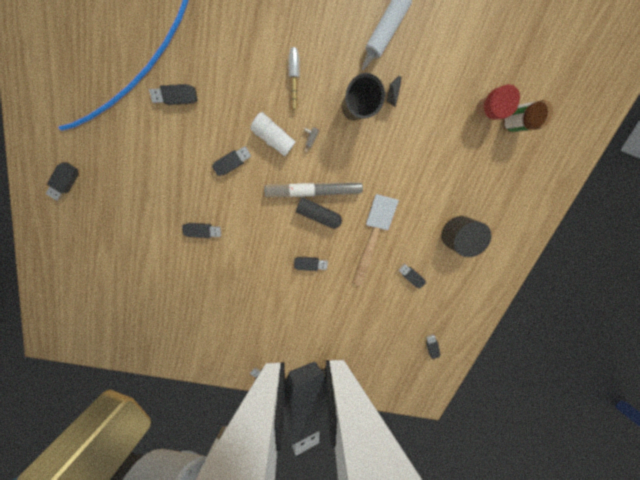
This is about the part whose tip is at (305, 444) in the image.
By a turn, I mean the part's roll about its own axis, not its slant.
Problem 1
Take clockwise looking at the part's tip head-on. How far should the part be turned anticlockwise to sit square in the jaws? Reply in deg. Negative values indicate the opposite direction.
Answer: 24
